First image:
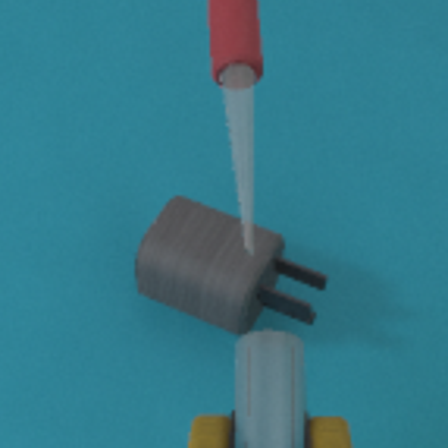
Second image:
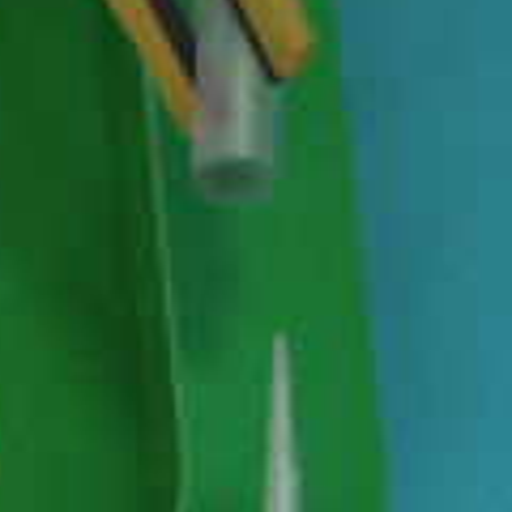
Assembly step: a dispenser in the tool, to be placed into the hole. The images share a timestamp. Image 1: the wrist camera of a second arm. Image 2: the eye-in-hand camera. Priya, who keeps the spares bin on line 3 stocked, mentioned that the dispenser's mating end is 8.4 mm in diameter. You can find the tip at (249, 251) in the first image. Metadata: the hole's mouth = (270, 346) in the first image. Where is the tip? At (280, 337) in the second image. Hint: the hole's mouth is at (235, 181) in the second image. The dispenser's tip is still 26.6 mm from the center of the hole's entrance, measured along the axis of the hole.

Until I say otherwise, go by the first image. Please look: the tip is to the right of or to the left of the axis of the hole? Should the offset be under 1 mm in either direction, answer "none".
left
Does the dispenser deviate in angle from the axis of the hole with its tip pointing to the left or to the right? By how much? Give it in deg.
4.2° right
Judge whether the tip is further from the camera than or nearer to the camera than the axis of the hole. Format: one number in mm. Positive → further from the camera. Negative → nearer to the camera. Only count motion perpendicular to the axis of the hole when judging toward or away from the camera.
6.4
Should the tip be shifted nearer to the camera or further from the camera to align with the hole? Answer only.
nearer
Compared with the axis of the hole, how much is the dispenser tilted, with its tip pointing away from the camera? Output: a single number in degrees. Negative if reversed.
1.5
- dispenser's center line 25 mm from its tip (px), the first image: (243, 160)
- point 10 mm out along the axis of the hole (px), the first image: (270, 303)
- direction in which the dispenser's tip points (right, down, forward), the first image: [0.03, 0.87, -0.49]
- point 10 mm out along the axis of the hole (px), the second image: (233, 238)
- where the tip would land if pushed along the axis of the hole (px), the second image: (283, 183)
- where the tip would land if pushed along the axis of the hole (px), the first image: (247, 359)
